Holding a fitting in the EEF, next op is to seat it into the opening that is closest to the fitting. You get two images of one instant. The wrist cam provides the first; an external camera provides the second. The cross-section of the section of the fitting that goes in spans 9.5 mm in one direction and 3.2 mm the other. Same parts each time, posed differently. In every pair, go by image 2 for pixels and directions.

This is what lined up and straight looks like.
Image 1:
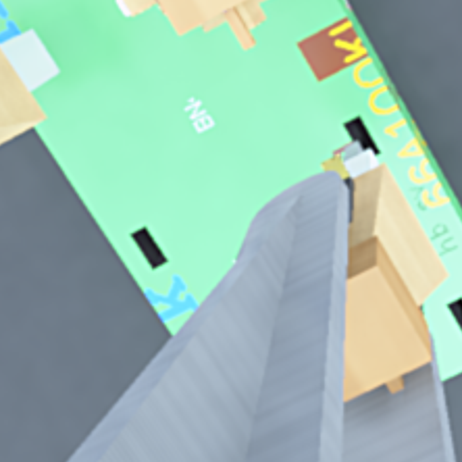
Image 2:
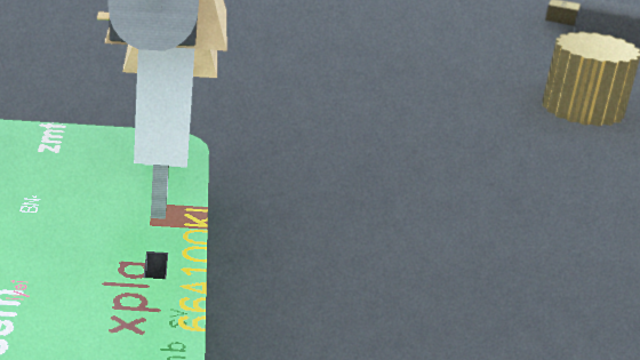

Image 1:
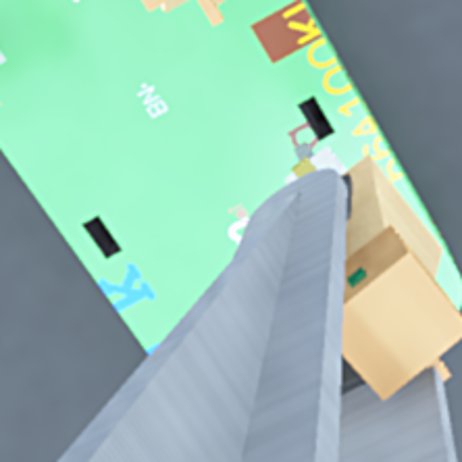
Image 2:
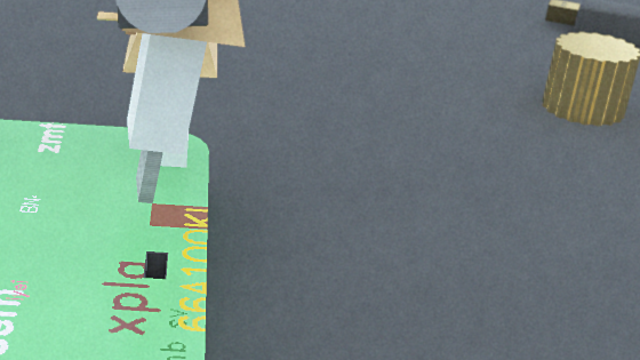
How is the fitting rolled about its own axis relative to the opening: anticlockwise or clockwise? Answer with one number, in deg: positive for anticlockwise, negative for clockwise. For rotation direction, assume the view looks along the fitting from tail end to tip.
7.0
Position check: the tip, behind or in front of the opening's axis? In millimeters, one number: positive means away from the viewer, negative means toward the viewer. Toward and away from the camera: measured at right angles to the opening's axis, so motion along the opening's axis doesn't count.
-1.7
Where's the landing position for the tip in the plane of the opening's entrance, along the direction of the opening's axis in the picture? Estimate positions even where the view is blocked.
(140, 268)
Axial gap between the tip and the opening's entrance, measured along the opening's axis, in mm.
19.6 mm
